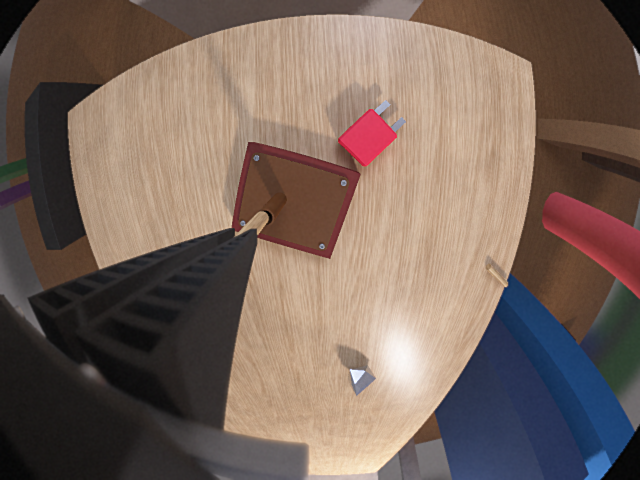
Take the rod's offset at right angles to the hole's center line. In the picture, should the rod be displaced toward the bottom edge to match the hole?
Yes

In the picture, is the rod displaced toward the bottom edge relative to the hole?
No

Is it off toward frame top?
Yes
